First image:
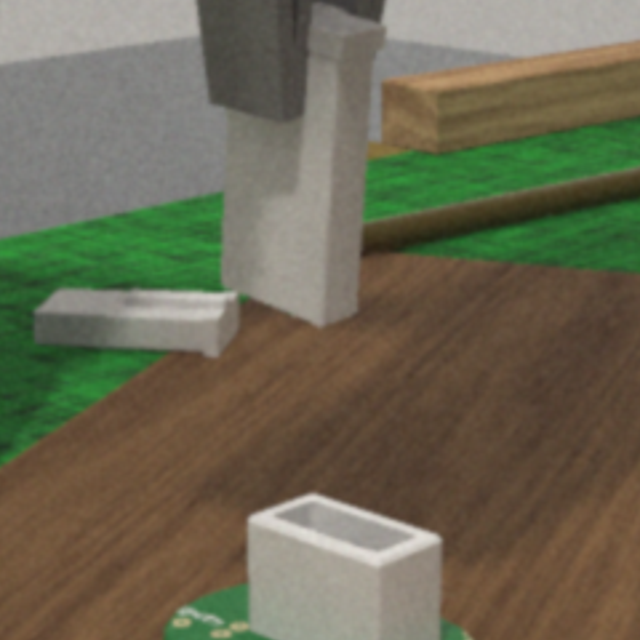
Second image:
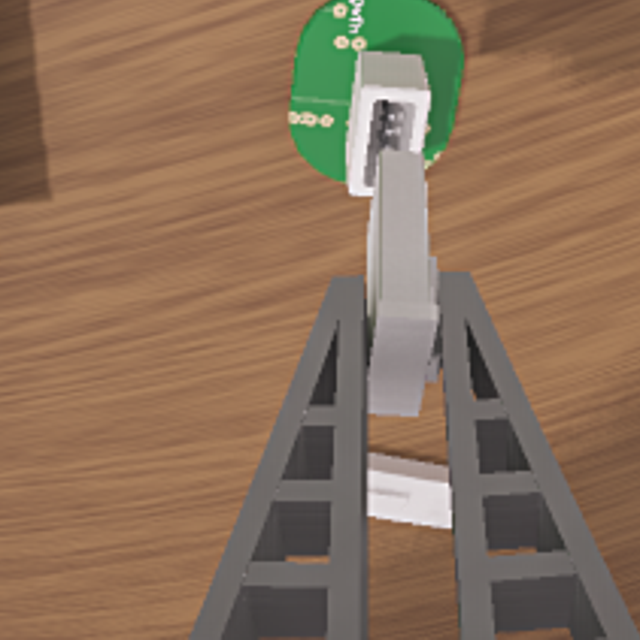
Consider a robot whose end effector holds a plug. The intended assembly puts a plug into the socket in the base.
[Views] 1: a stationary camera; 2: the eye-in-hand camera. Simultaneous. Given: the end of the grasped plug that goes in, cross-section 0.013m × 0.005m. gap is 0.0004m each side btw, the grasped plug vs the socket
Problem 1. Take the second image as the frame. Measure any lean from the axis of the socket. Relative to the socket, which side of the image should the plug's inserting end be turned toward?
Left
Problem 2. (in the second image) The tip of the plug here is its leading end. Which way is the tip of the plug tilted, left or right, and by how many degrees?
Right, 5 degrees
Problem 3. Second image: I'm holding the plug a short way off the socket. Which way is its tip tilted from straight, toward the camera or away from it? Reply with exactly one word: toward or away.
toward
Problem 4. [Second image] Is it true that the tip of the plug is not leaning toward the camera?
No
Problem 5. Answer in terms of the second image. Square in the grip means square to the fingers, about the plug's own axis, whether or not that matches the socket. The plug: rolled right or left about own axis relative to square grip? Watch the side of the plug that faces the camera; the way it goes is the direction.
Right
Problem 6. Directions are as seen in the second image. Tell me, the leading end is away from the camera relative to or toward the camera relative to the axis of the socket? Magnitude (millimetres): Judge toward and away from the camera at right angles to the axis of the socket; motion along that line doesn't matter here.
Toward, 6 mm
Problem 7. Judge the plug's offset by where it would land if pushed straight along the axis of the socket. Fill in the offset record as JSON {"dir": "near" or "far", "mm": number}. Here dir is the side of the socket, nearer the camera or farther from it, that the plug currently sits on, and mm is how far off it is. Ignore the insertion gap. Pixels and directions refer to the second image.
{"dir": "near", "mm": 6}
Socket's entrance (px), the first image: [343, 525]
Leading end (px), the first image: [287, 300]
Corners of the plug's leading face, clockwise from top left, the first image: [218, 286], [256, 273], [358, 315], [321, 329]
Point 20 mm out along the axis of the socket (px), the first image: [343, 320]
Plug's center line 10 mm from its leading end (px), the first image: [293, 197]
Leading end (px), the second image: [395, 193]
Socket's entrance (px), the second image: [389, 145]
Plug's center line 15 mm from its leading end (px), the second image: [396, 284]
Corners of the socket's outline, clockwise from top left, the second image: [373, 99], [417, 102], [403, 189], [361, 186]
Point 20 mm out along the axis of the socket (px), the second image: [401, 228]
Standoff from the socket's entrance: 21 mm
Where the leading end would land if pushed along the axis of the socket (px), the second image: [382, 108]
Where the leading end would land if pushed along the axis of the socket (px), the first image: [289, 515]
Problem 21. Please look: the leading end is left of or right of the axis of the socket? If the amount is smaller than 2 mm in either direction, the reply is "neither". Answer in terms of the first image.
Left
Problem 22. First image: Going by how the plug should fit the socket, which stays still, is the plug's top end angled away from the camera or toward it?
The top end is angled 7 degrees toward the camera.
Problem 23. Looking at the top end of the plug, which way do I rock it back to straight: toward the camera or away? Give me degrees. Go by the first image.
Away from the camera, 7°
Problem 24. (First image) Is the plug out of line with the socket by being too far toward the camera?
No
